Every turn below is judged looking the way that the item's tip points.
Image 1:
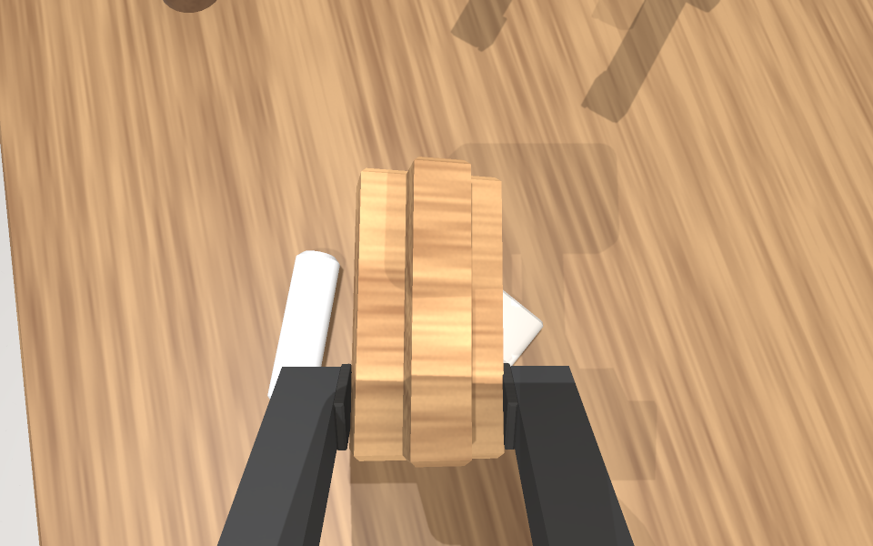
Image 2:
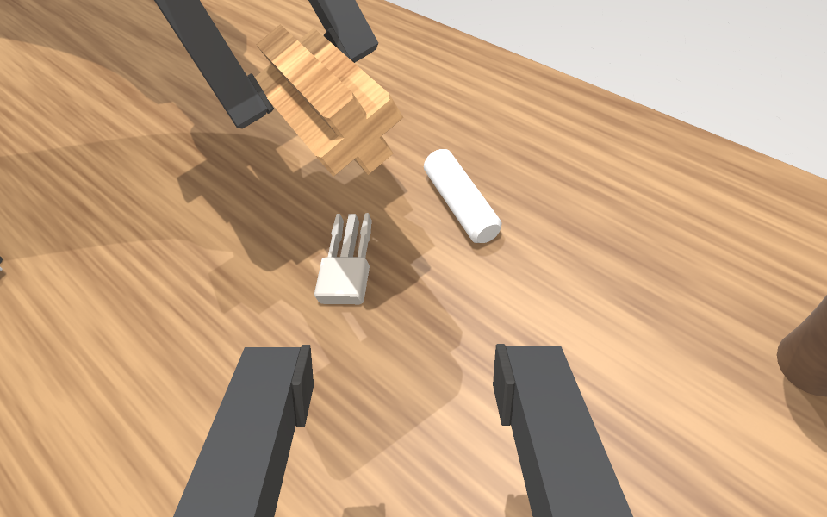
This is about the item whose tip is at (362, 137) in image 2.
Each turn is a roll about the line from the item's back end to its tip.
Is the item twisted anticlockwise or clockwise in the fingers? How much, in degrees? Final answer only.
clockwise, 11 degrees
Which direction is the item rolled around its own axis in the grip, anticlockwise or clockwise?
clockwise
